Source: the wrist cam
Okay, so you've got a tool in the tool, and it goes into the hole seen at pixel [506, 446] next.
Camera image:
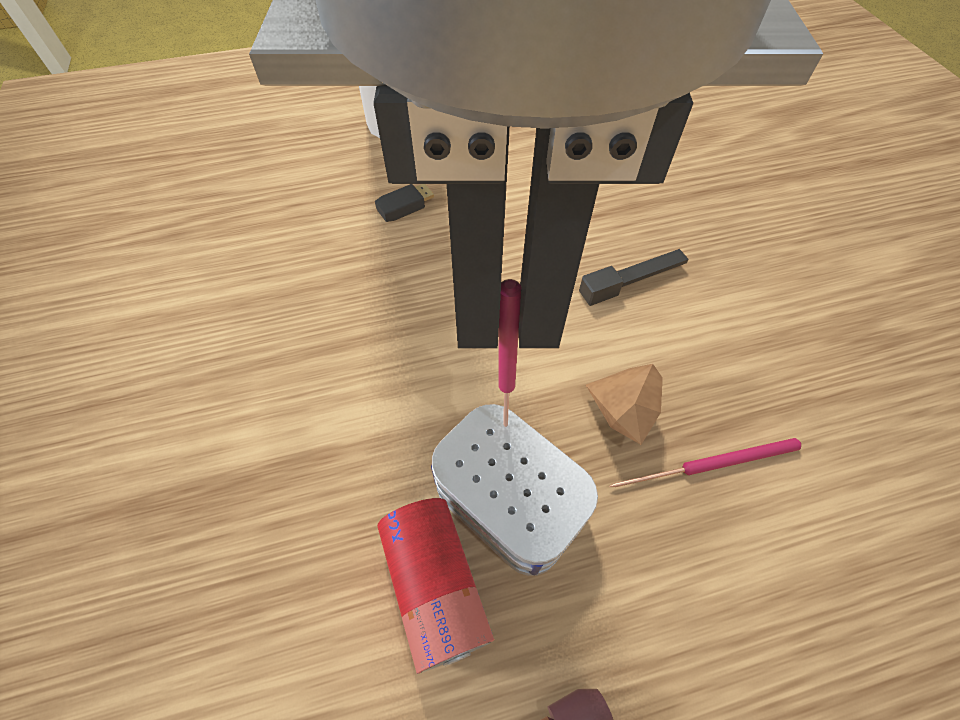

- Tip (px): (505, 426)
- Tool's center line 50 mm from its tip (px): (507, 375)
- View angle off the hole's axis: 22 degrees
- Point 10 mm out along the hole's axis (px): (508, 437)
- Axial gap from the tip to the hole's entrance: 0.2 mm
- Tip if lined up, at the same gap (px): (506, 446)
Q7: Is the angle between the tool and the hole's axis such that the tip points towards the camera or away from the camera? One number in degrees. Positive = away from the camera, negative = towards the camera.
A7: 1
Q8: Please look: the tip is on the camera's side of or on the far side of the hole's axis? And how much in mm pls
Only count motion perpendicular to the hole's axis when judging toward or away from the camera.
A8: Far side, 9.4 mm
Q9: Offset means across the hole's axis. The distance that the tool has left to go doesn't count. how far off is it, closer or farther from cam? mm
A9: farther, 9.4 mm
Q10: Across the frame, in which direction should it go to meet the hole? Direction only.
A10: right
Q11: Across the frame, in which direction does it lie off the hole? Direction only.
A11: left
